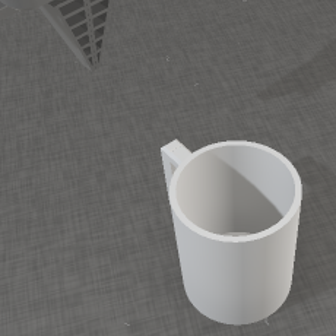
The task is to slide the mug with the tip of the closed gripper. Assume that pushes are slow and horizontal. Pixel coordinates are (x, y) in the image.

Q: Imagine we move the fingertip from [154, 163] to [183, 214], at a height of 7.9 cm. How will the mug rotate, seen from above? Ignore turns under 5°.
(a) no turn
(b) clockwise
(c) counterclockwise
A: c

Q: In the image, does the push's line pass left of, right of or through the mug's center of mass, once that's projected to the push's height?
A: Left of it

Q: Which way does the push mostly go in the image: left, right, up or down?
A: down
